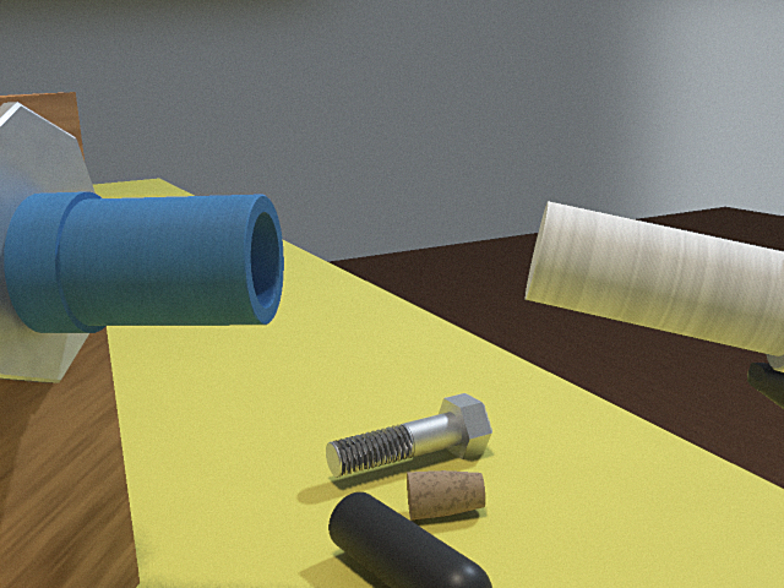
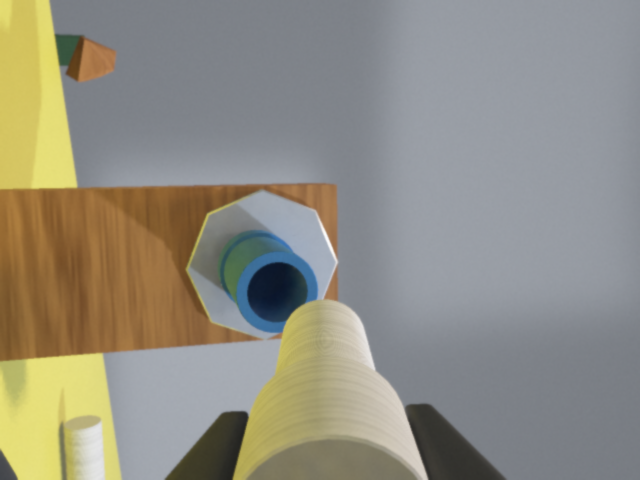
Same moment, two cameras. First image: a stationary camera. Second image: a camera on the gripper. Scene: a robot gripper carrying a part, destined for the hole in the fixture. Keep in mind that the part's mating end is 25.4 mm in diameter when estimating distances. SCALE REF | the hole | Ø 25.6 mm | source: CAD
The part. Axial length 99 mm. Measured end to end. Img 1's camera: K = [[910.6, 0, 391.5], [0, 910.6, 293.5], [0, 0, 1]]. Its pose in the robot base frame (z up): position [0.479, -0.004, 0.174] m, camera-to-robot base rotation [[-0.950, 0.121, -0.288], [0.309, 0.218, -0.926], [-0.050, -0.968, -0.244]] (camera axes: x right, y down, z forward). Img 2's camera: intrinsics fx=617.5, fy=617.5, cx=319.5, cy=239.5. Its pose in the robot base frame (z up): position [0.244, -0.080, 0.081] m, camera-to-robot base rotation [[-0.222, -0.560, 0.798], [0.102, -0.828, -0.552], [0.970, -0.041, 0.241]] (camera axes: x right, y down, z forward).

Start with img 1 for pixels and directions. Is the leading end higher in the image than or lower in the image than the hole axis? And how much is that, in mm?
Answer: 1 mm higher
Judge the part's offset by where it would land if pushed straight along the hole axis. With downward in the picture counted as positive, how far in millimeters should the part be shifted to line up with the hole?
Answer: +1 mm
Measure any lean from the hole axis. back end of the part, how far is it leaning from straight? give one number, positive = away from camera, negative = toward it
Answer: +3°
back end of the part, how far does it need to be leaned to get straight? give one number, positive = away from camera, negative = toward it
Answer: -3°
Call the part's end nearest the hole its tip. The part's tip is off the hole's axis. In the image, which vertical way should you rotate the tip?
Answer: Down
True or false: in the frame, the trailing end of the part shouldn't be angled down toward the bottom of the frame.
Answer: True
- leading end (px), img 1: [536, 250]
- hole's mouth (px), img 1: [265, 260]
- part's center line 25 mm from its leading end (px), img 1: [634, 272]
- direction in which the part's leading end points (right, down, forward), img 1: [-0.97, -0.22, 0.10]
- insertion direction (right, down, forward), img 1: [-0.99, 0.01, 0.17]
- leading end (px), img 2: [323, 340]
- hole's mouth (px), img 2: [277, 292]
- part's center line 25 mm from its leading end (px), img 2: [324, 367]
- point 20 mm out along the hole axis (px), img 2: [287, 303]
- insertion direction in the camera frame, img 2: [-0.24, -0.12, 0.96]
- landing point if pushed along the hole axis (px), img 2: [280, 292]
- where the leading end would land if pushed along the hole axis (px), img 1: [265, 255]
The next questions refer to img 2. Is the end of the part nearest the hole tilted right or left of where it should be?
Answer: right
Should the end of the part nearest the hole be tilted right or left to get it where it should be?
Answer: left
